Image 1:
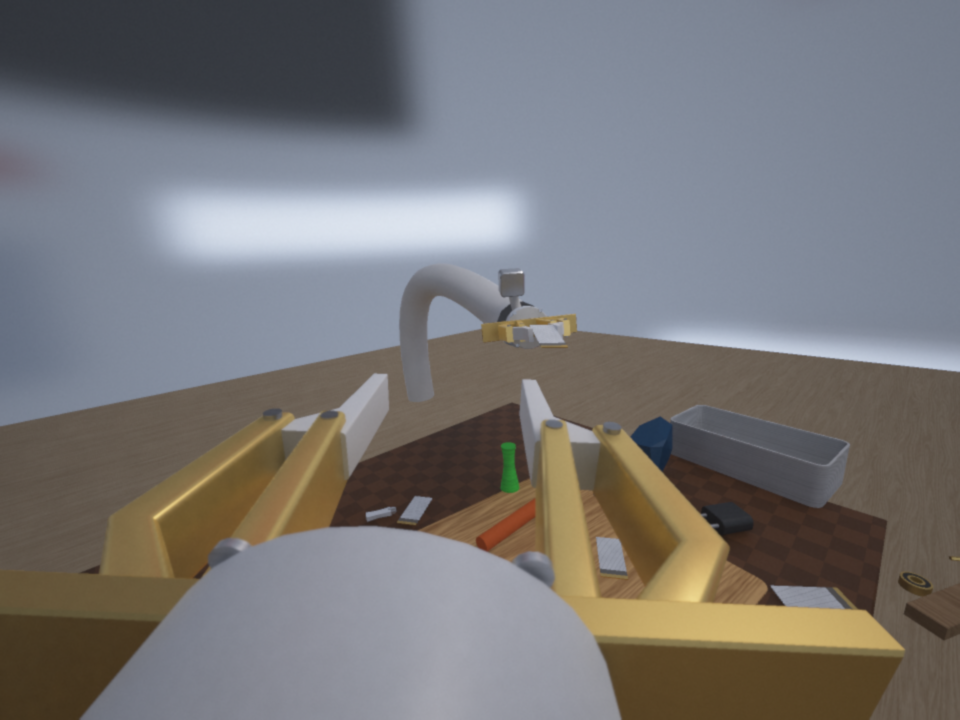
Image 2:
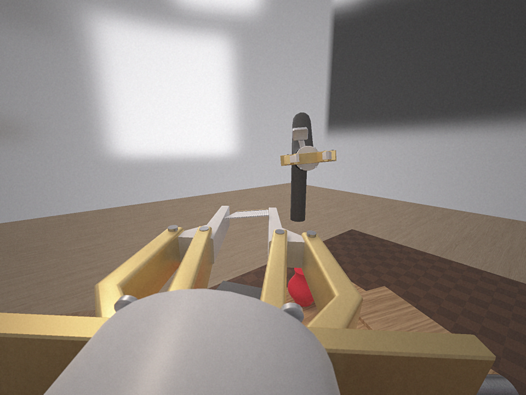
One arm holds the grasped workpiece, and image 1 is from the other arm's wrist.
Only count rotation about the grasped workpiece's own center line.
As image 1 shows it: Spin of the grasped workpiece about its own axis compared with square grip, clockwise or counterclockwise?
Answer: clockwise
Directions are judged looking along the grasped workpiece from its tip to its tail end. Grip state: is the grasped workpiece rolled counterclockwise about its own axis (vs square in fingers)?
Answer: no
